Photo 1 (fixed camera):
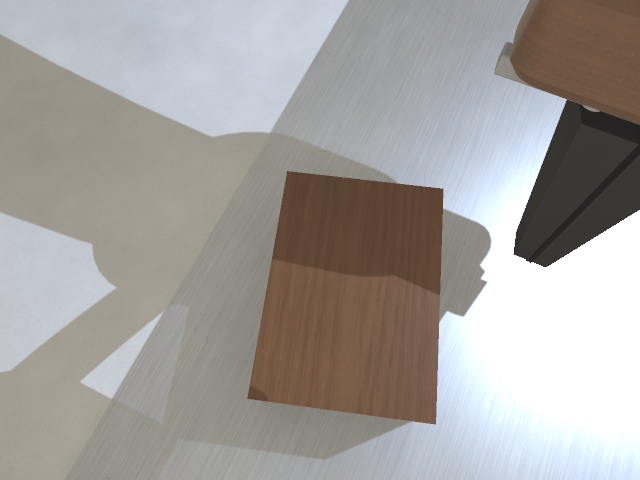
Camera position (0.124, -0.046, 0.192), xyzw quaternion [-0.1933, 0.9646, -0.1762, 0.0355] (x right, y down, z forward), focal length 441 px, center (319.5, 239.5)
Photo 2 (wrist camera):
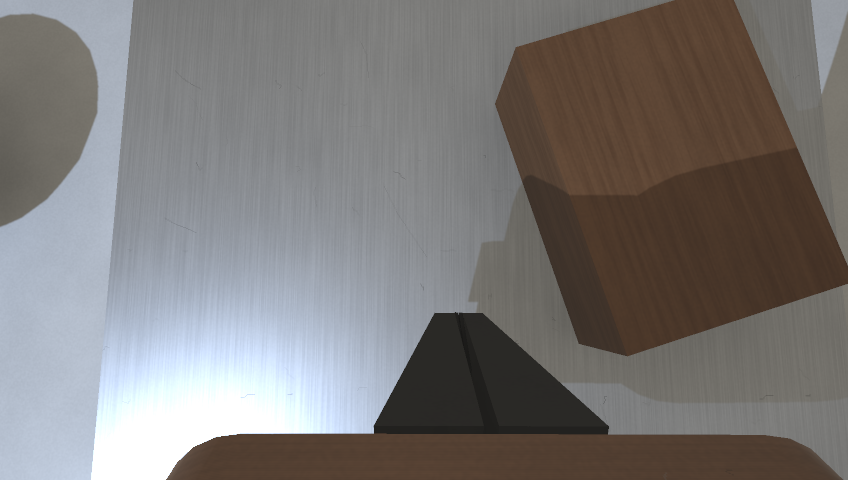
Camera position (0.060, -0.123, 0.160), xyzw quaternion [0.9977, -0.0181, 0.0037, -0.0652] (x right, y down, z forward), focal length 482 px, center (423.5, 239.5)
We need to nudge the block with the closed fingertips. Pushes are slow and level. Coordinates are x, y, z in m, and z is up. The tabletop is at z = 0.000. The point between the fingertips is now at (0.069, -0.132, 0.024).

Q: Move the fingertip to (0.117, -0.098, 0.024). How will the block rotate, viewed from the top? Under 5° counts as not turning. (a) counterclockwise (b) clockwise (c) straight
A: c

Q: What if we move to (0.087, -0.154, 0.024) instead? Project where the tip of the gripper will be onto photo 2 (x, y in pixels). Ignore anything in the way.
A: (526, 413)

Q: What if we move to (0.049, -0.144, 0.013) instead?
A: (389, 375)

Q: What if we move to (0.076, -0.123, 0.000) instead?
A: (469, 300)

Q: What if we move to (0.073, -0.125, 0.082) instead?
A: (504, 313)
